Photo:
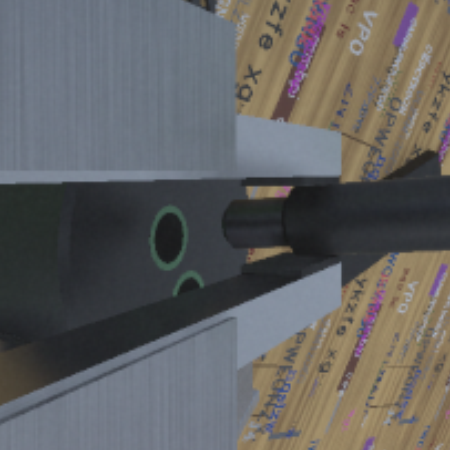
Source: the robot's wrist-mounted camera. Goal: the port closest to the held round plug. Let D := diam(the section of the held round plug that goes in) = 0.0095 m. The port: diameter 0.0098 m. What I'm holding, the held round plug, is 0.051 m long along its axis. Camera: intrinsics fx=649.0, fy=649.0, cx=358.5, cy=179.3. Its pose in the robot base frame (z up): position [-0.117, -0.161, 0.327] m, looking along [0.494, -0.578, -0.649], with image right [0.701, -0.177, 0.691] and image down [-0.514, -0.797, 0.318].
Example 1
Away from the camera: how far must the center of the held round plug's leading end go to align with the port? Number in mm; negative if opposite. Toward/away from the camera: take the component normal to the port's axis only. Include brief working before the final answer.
Leading end at (230, 224), port at (169, 237)
Gap along the axis ≈ 11.4 mm
Pushed straight in, it lands at (178, 223)
Its miss has a component of 8.2 px away from the camera
Scale that way ≈ 2.9 px/mm
Offset = 8.2 / 2.9 = 2.8 mm
So: -2.8
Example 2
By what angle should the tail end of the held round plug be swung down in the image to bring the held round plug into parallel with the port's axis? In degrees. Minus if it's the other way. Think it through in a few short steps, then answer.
Leading end at (230, 224)
30 mm back along its center line: (381, 216)
If it were straight, that would be at (380, 228)
The difference has a component of 12.5 px up in the image
At about 5.58 px/mm, that's 12.5 / 5.58 = 2.2 mm
Its tail end leans asin(2.2 / 30) = 4° that way, so its leading end points down in the image
So: 4
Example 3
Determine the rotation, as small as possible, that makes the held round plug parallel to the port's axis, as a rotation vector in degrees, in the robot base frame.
[2, -4, -1]
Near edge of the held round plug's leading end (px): (221, 224)
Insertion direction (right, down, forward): [-0.95, 0.00, 0.30]
